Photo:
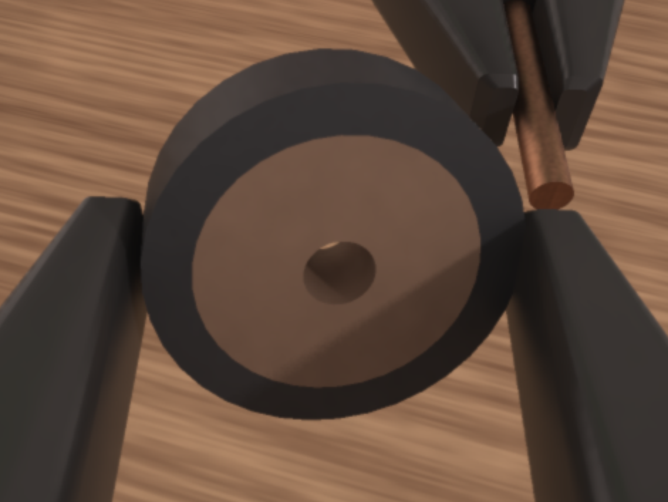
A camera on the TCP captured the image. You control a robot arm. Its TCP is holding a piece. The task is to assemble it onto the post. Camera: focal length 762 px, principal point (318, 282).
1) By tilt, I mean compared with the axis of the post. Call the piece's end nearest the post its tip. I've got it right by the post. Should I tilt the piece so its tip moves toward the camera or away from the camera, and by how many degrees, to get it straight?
Tip toward the camera, 20°
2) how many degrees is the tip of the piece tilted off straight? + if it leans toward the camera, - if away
-20°
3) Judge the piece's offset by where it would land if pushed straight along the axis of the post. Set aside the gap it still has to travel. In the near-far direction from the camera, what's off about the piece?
It's too near the camera.
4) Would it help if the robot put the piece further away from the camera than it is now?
Yes
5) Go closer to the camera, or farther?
Farther.
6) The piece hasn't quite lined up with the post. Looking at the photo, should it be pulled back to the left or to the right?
It should be pulled back to the right.
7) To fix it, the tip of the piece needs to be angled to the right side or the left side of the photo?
It needs to be angled to the right side.
